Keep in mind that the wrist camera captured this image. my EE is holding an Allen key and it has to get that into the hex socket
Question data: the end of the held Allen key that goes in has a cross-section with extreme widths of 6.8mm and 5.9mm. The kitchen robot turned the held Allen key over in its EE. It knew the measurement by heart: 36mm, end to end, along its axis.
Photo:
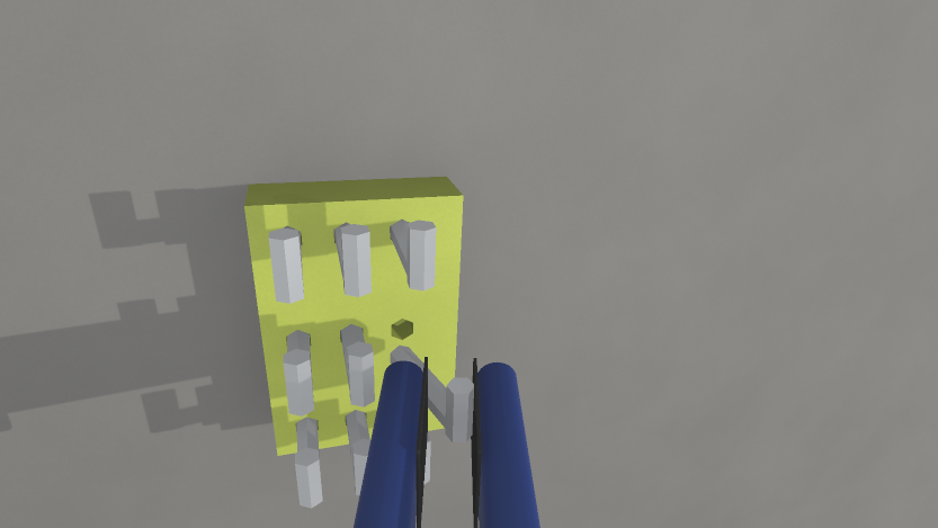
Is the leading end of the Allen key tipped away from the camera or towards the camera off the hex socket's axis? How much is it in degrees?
Towards, 5°
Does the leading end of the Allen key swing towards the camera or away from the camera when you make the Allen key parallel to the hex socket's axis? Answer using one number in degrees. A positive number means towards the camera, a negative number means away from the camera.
-5
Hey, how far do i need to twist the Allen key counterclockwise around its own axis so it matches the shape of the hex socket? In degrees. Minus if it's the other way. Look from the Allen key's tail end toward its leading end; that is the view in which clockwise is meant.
-1
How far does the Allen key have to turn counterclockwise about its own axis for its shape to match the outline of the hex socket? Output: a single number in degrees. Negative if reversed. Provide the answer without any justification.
-1
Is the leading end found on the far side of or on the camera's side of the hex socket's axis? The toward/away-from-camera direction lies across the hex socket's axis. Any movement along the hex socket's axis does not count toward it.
Far side
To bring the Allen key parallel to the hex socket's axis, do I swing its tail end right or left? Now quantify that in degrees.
Left, 16°
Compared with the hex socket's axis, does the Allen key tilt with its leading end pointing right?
No
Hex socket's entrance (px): (402, 329)
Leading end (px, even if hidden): (398, 354)
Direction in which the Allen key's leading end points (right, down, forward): [-0.54, -0.39, 0.75]
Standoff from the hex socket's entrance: 7 mm
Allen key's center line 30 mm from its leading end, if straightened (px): (421, 425)
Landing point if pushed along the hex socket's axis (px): (395, 341)
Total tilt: 16°
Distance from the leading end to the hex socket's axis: 5 mm
